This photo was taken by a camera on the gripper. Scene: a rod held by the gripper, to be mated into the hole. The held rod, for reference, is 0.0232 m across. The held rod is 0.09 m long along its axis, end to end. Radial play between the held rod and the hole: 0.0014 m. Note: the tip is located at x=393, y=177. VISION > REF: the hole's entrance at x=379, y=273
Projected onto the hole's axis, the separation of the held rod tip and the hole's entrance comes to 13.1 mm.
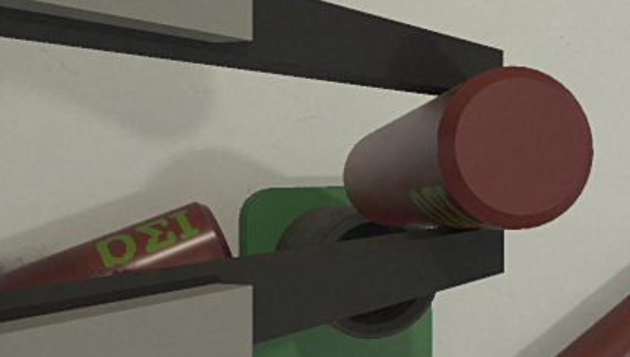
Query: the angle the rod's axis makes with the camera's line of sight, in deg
11°
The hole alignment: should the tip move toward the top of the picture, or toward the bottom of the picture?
Down
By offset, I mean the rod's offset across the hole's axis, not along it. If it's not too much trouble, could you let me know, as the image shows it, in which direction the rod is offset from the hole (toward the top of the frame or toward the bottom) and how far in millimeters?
Toward the top of the frame, 23.4 mm
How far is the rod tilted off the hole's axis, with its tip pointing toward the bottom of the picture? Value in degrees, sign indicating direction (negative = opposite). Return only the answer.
1
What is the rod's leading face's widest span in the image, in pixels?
83 px
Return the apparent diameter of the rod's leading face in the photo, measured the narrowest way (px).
80 px
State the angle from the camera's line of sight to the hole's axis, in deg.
19°
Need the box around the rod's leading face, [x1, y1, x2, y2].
[351, 136, 434, 217]
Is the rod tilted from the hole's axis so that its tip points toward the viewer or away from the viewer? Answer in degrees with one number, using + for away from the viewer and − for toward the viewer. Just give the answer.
8
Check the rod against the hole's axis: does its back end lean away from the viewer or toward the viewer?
Toward
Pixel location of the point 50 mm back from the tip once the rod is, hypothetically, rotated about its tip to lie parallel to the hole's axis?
x=482, y=175
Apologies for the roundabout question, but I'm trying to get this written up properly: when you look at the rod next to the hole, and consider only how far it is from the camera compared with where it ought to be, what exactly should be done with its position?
Move it farther from the camera
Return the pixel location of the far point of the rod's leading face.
x=433, y=183
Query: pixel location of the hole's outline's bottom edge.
x=369, y=325
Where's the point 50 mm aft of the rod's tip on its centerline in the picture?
x=448, y=163
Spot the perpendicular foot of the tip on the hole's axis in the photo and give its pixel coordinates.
x=396, y=278
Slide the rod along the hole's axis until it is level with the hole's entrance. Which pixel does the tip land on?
x=376, y=177
